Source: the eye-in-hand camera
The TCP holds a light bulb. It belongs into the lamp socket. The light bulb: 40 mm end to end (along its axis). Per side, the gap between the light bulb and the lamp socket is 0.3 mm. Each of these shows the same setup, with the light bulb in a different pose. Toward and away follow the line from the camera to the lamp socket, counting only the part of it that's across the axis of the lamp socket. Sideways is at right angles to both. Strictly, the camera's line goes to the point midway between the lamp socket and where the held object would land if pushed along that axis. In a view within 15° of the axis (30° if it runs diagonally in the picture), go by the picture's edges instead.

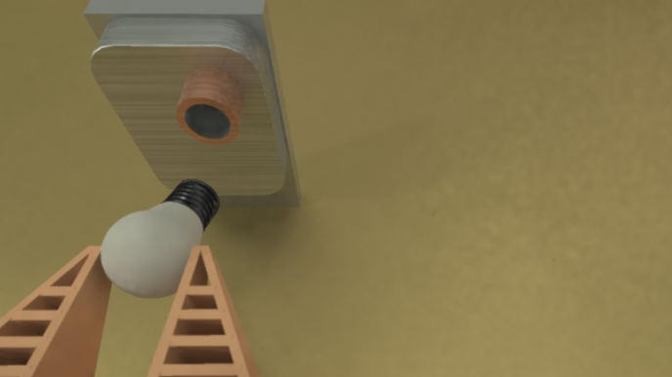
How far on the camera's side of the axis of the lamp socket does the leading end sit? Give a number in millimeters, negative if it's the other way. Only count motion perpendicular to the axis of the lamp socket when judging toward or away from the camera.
-6.2
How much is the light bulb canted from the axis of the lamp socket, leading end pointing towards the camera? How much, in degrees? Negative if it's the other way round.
-15
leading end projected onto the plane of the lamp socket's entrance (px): (213, 137)

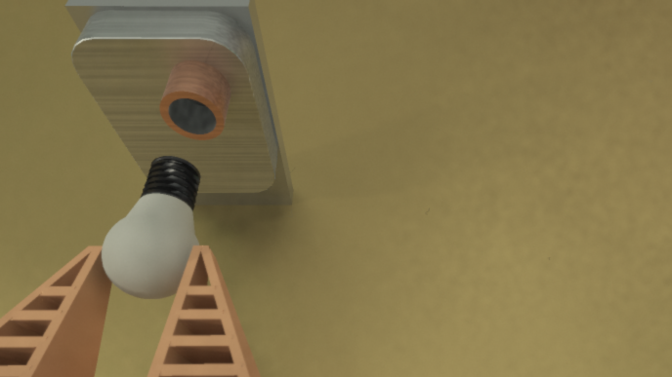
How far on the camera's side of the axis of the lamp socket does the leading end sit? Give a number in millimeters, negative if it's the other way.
0.1
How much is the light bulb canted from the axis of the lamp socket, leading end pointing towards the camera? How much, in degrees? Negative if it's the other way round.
0
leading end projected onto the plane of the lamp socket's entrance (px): (192, 116)
